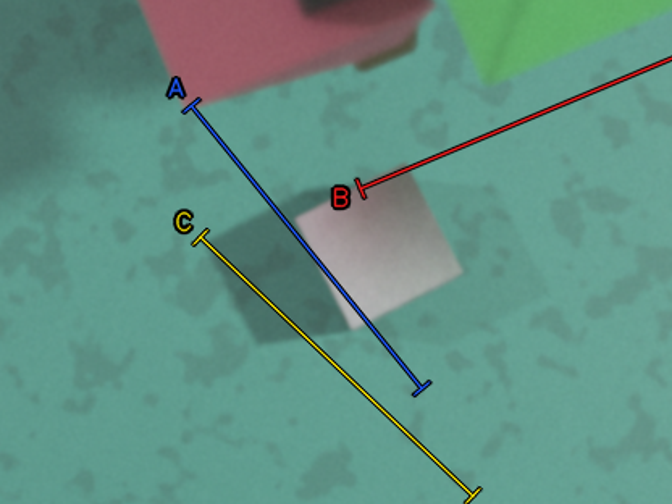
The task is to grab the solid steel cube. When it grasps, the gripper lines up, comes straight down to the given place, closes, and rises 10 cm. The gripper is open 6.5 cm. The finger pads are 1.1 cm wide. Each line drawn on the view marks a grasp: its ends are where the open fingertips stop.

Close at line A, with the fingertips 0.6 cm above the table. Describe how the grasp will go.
It's held firmly, and lifts cleanly.
